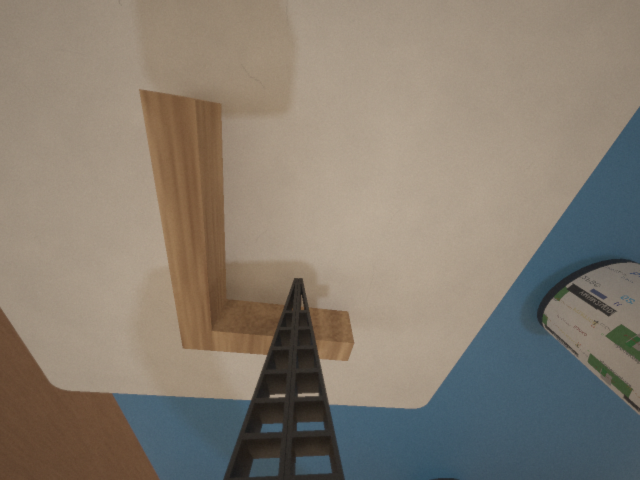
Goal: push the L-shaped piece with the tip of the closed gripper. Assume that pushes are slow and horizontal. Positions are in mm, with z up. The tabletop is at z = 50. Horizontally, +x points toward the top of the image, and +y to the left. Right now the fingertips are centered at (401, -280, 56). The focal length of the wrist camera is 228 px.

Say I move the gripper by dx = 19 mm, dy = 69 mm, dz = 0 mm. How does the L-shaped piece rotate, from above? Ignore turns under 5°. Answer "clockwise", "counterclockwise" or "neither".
neither

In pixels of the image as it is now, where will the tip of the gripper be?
(185, 262)

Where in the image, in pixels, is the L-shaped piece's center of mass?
(238, 282)

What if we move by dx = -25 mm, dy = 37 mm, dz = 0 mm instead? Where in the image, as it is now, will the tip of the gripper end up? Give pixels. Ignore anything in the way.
(247, 312)

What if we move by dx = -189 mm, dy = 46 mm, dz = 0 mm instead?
(262, 426)

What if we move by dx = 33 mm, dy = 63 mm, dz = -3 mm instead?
(190, 240)
